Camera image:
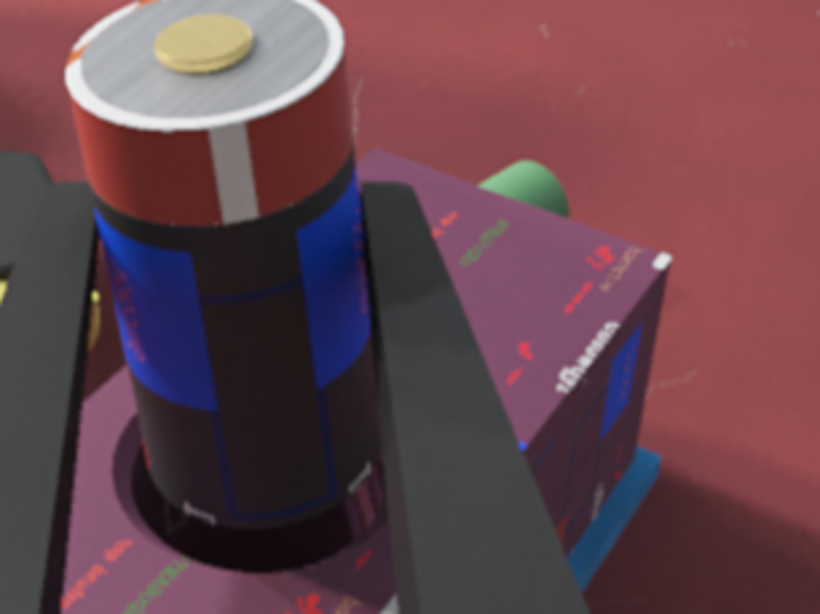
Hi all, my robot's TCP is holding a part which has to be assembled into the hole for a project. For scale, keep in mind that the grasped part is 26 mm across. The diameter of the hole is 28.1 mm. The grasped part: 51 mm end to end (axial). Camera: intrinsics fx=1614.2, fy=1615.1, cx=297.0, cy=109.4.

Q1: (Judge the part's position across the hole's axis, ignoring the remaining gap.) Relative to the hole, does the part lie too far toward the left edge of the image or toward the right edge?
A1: It lies too far toward the right edge.
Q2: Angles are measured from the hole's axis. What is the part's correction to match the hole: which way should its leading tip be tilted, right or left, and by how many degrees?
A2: Left, 7.3 degrees
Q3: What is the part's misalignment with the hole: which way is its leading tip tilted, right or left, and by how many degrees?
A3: Right, 7.3 degrees
